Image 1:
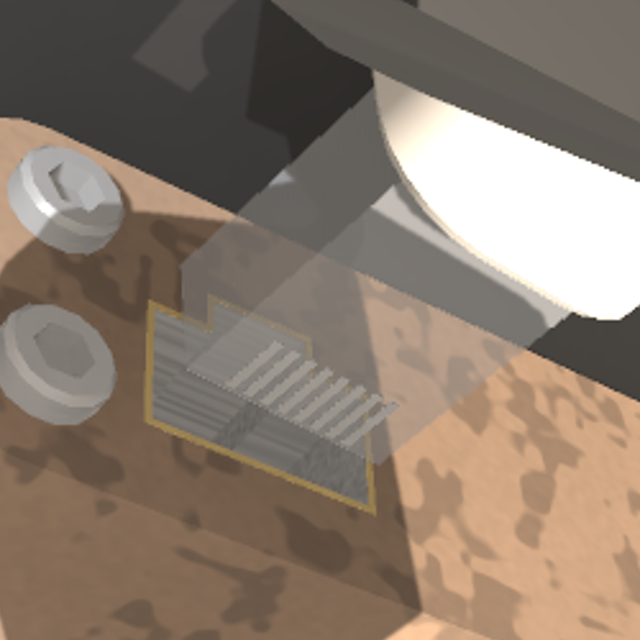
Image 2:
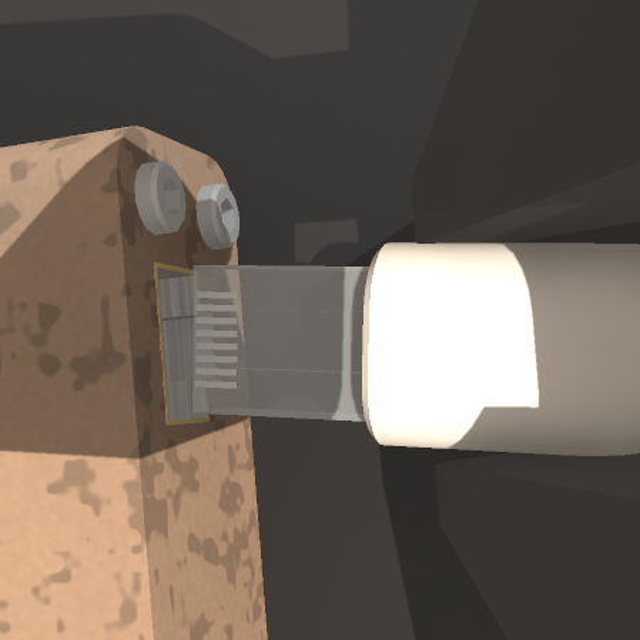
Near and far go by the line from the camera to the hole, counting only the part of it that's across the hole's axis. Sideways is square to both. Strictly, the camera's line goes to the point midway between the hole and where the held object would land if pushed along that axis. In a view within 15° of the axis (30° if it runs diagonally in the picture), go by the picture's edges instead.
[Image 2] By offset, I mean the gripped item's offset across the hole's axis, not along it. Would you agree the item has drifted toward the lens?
No

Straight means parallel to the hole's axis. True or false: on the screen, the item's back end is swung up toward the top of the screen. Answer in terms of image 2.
False

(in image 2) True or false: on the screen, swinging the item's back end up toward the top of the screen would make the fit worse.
False

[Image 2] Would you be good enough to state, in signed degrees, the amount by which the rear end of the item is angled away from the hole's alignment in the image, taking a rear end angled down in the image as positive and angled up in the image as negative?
+7°

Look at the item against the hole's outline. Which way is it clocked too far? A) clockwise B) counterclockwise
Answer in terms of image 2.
B

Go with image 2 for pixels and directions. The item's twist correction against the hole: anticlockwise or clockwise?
The twist correction is clockwise.

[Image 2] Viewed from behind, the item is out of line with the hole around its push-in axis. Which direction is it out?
Counterclockwise
